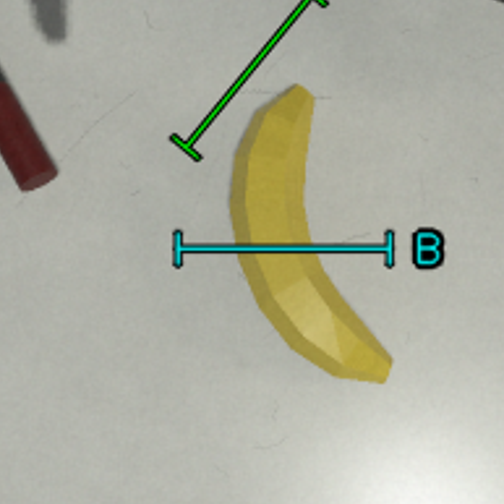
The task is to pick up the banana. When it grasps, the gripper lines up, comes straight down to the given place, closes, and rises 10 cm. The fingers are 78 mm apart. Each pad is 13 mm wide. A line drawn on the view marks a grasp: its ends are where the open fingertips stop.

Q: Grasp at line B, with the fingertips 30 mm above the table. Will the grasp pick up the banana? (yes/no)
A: no
